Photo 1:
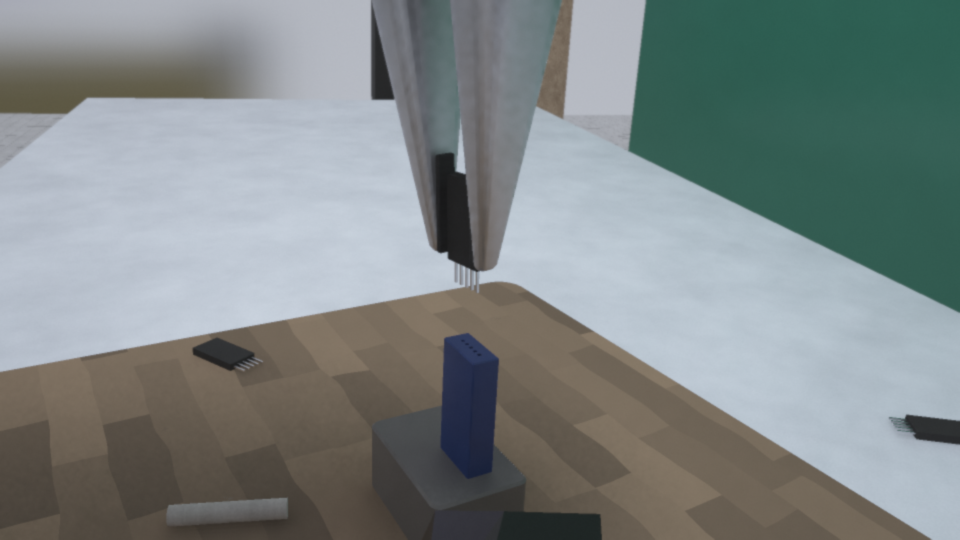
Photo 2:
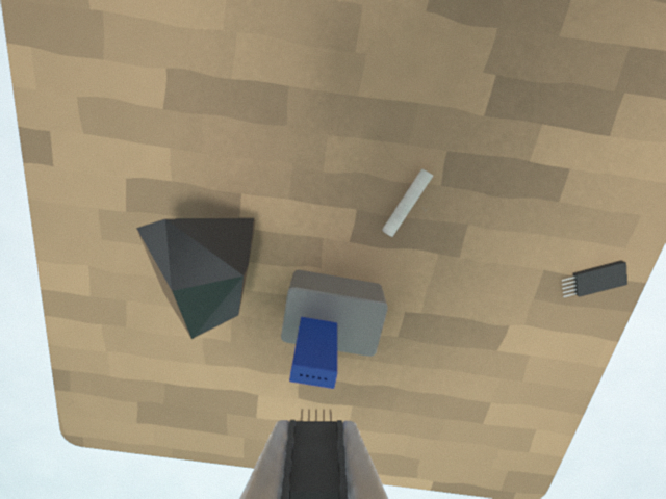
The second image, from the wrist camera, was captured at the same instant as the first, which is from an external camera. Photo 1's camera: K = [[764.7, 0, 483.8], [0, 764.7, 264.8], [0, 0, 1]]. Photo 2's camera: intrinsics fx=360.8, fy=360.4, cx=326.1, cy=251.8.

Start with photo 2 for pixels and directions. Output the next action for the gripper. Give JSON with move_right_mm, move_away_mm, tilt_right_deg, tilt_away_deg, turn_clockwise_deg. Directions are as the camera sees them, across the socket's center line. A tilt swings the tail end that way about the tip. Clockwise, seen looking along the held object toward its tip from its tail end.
{"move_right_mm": -2.2, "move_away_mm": 1.0, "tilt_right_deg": -2, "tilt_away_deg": 2, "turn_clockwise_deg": 9}
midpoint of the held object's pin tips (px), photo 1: [466, 287]
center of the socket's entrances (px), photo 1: [471, 347]
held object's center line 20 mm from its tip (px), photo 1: [466, 221]
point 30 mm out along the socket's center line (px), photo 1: [475, 252]
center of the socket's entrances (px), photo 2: [313, 377]
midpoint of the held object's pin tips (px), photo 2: [316, 409]
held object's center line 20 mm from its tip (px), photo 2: [315, 456]
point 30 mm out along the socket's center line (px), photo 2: [307, 436]
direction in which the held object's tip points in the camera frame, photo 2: [-0.01, -0.30, 0.95]
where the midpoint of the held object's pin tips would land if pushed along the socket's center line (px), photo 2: [318, 375]
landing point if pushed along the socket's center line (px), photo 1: [464, 345]
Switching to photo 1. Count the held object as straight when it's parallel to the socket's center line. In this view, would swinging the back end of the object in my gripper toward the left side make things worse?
Yes
